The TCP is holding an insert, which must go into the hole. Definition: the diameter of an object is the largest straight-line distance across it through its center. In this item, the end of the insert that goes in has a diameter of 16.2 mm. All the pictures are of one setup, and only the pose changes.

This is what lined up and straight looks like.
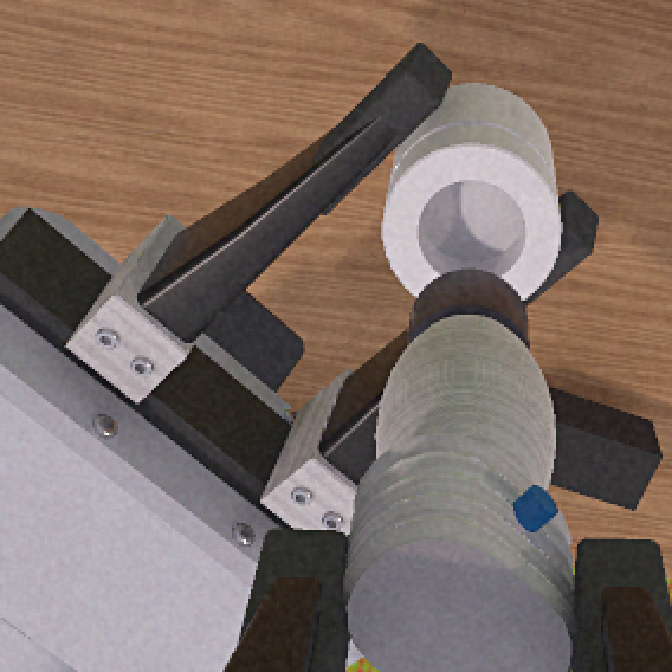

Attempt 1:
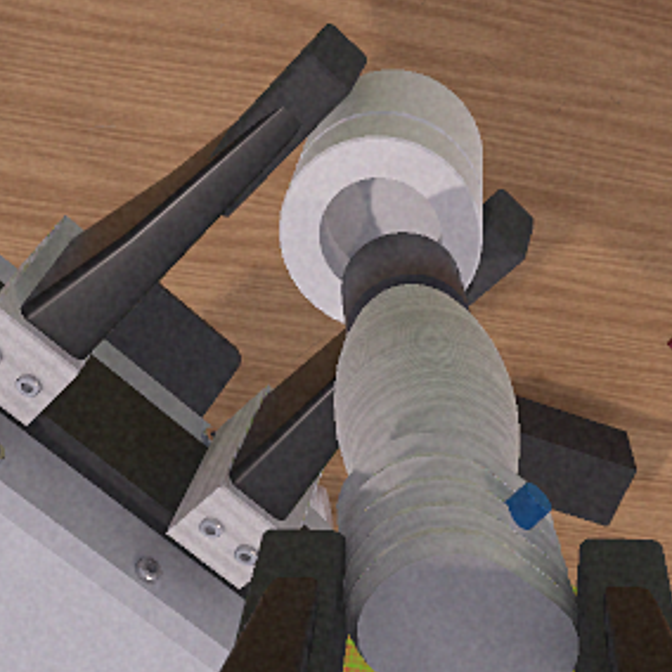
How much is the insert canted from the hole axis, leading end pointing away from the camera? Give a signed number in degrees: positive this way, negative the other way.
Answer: -4

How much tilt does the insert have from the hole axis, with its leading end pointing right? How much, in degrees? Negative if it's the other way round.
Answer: -9

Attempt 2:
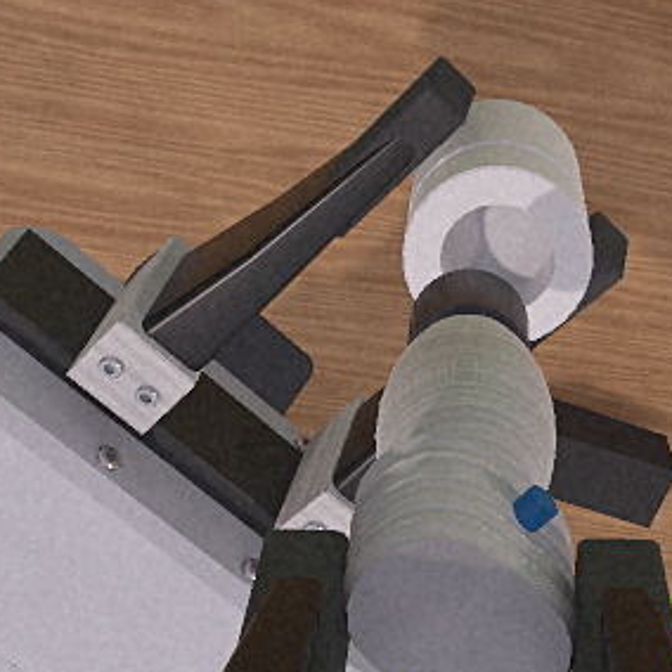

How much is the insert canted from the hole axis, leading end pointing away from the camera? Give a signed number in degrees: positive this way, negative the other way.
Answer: 0

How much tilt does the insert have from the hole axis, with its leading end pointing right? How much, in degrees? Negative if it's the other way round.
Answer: 0

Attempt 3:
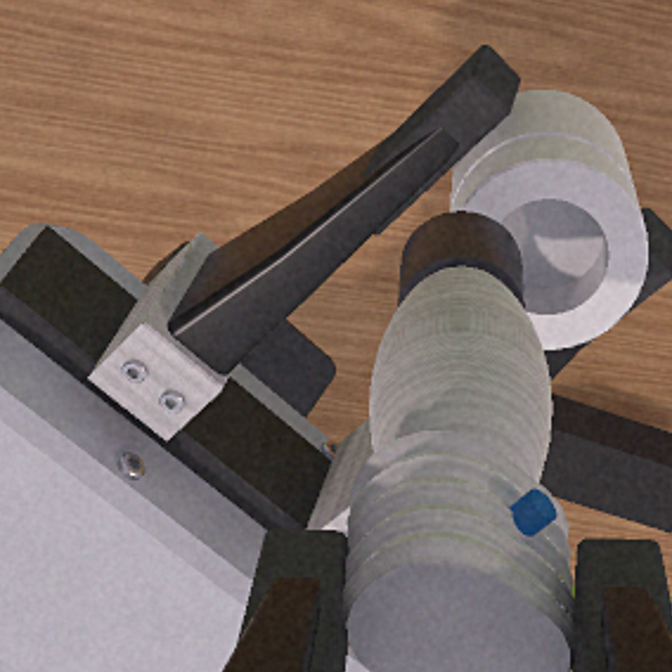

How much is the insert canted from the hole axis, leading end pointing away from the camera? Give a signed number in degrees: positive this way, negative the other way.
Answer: -8

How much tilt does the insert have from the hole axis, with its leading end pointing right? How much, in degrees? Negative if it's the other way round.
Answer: 0

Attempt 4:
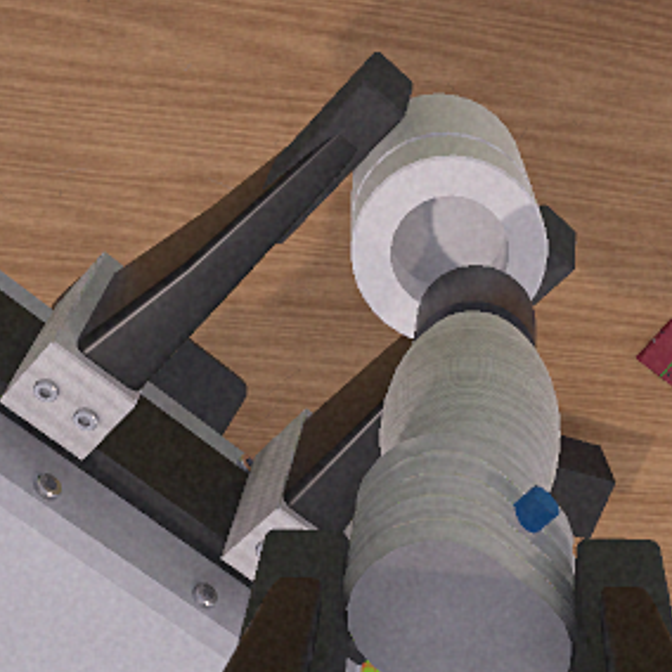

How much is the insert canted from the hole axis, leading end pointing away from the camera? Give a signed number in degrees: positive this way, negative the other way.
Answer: -1

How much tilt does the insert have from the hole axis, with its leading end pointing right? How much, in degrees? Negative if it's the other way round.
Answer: 5

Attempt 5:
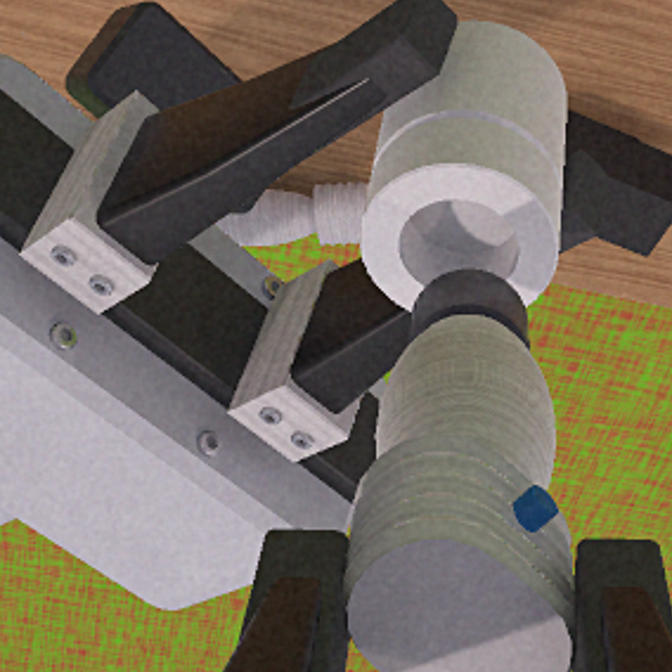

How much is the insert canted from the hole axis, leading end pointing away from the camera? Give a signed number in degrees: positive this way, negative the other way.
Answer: 18

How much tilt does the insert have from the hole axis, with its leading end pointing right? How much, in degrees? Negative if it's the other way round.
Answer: -2

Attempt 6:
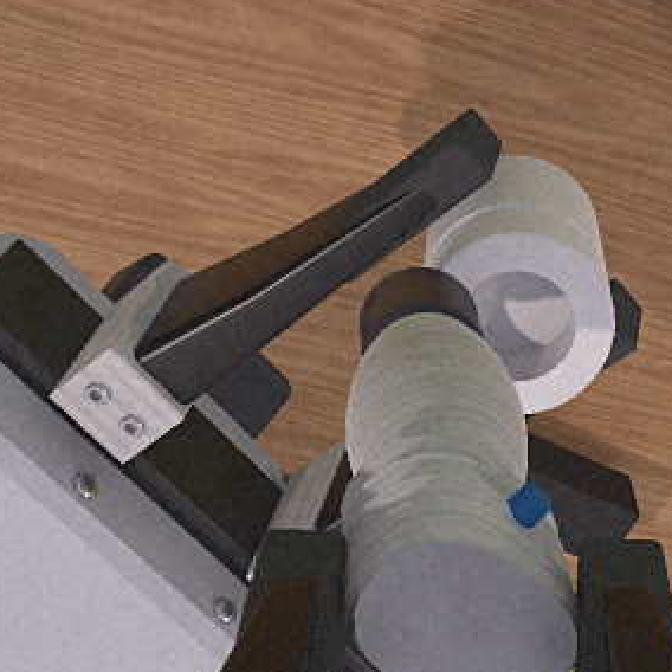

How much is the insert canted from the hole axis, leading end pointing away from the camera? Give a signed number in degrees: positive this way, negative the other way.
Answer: 0

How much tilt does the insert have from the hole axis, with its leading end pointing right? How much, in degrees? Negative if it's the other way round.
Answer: -6

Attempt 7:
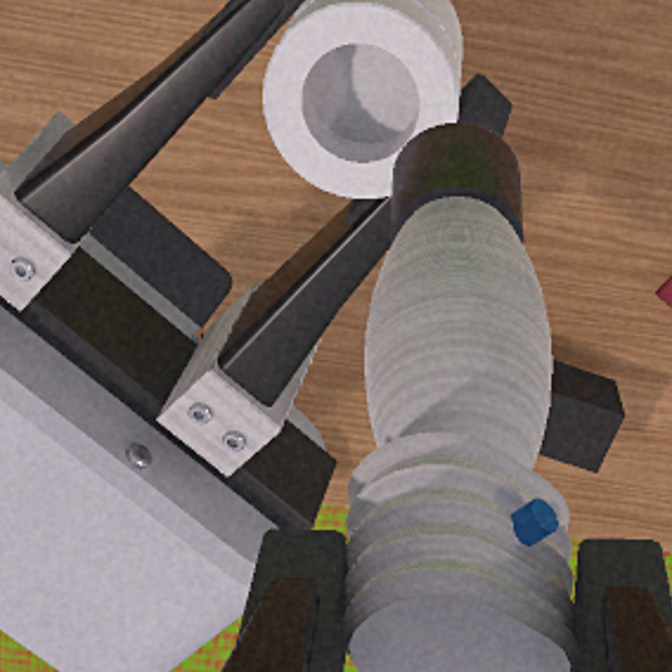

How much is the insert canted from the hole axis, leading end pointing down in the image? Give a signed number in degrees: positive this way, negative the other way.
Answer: -20

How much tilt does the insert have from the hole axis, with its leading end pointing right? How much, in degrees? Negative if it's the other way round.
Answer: -1
